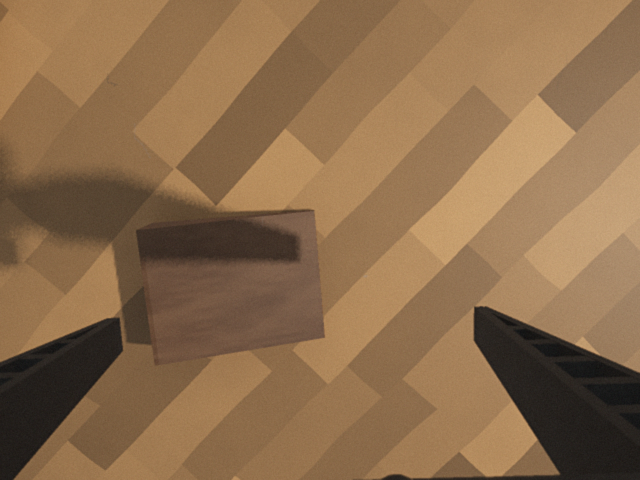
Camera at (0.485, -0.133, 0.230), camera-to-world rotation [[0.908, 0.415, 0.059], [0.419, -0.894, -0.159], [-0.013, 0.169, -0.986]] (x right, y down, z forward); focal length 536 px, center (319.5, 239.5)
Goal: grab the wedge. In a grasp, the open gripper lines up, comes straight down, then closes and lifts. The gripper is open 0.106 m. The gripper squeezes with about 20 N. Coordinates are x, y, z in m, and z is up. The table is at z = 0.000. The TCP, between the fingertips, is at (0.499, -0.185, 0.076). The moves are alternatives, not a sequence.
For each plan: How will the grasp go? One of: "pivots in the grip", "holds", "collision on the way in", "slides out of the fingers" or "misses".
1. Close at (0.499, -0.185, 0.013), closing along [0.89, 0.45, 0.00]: collision on the way in
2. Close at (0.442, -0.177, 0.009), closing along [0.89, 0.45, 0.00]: misses
